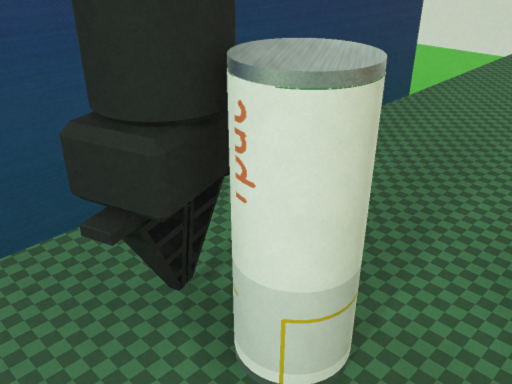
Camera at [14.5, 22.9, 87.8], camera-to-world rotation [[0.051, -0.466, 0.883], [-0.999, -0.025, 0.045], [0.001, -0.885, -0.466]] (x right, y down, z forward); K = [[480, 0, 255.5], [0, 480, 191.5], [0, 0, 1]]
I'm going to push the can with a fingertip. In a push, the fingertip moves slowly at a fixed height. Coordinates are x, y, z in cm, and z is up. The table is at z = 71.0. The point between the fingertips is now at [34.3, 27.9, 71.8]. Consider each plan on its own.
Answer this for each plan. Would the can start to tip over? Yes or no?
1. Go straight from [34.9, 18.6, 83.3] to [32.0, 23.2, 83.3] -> Yes
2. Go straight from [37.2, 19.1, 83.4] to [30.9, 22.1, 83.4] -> Yes
